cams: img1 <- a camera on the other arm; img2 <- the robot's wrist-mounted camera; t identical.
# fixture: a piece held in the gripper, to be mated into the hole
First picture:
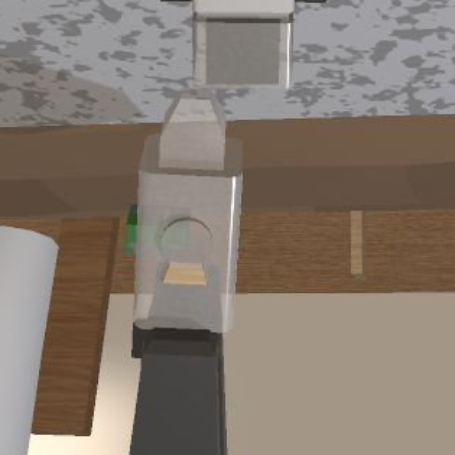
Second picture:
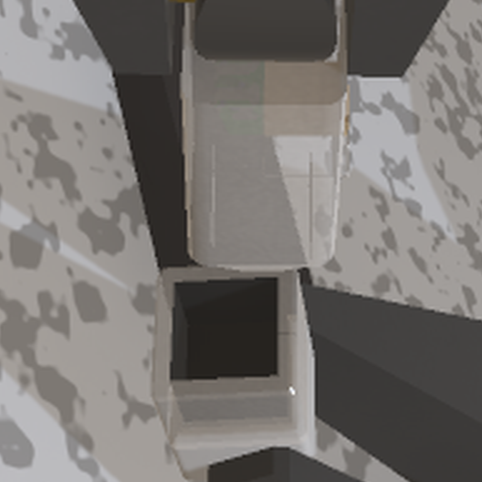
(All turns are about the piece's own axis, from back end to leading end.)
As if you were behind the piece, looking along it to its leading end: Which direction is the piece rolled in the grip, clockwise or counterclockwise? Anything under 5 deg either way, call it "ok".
ok
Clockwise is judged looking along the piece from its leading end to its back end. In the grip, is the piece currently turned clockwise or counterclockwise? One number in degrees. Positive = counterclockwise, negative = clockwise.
0
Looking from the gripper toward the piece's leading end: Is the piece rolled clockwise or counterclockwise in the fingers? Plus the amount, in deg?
0 deg
